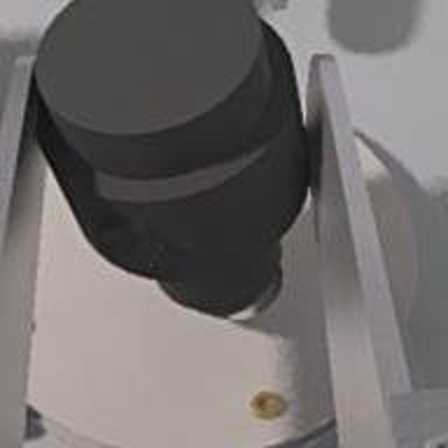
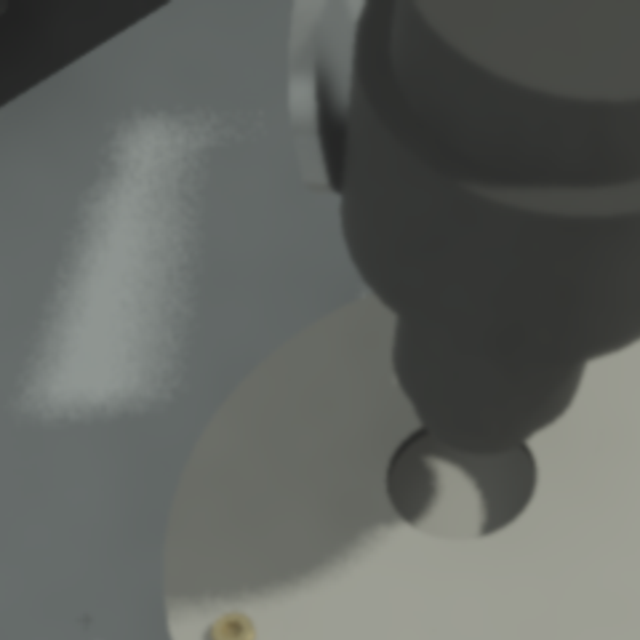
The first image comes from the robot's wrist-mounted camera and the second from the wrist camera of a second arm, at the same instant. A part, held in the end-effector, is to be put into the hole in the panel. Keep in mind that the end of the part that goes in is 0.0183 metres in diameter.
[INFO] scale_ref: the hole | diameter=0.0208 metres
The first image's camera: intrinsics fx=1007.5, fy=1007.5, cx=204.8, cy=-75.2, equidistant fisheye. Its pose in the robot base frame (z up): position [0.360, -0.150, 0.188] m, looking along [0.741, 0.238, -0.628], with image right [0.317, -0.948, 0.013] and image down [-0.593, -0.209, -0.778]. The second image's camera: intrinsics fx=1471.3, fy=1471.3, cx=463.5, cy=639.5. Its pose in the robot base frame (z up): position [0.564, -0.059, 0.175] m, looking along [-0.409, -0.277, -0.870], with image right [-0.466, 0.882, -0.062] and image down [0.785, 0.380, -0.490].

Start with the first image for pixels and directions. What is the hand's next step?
Swing the part's rear end 11° right, pivoting on its lower end. Shift the part 1.4 mm right and 6.0 mm farther from the camera. Then guide it straight in.
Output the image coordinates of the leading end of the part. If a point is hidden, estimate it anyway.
(224, 277)
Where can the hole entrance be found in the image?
(231, 275)
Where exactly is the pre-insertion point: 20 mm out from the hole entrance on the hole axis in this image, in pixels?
(235, 221)
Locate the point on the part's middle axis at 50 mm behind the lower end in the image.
(169, 114)
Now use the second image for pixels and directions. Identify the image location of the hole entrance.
(461, 476)
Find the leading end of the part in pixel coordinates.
(477, 400)
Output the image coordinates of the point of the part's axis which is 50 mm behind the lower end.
(545, 108)
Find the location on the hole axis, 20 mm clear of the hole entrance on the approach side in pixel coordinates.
(451, 382)
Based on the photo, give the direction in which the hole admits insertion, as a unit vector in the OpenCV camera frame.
[0.06, 0.49, 0.87]
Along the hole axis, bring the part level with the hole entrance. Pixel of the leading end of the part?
(481, 443)
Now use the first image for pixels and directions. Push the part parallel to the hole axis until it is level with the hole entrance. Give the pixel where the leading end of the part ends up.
(222, 300)
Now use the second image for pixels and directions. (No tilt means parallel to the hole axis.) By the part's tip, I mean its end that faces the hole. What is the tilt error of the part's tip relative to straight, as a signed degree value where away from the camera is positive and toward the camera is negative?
+2°
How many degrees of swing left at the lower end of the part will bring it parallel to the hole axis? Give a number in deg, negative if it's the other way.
-11
